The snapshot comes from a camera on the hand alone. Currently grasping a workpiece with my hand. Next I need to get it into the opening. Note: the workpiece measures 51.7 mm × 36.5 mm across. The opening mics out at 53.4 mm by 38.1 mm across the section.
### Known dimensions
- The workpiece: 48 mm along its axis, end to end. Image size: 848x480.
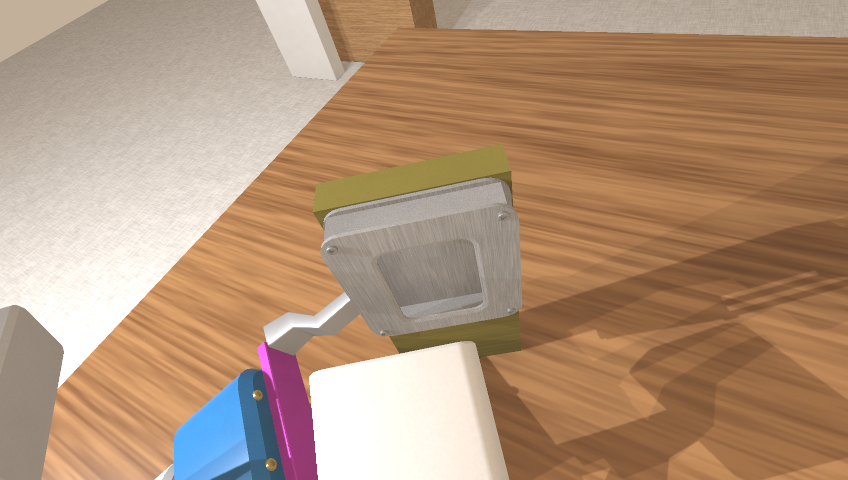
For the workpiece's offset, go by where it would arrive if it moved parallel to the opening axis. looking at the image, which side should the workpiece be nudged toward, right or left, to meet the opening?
right

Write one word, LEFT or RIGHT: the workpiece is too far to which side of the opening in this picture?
LEFT

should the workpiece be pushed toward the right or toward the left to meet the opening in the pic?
toward the right

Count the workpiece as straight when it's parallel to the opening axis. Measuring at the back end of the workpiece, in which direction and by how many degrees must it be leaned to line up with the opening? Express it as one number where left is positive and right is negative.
+6.5°

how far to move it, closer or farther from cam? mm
farther, 41.2 mm

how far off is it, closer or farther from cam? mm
closer, 41.2 mm

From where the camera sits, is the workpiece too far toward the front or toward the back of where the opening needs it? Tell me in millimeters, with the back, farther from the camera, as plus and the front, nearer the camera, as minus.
-41.2 mm

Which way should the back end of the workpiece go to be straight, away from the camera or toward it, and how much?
Toward the camera, 16.4 degrees.

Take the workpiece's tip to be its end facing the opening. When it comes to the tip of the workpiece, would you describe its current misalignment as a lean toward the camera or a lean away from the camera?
Toward

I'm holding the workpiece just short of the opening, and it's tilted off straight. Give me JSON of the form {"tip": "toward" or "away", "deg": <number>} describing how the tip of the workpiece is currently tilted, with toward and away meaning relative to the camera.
{"tip": "toward", "deg": 16.4}
